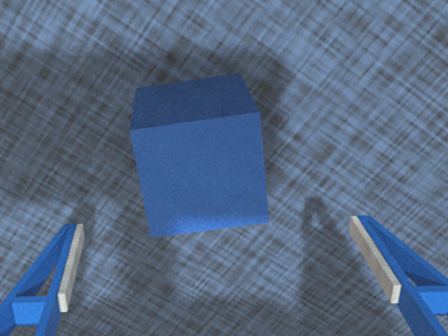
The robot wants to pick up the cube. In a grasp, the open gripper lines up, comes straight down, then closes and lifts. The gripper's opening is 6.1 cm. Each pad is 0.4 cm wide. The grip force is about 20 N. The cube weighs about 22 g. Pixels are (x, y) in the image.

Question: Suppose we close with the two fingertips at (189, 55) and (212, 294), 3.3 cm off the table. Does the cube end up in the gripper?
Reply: No.
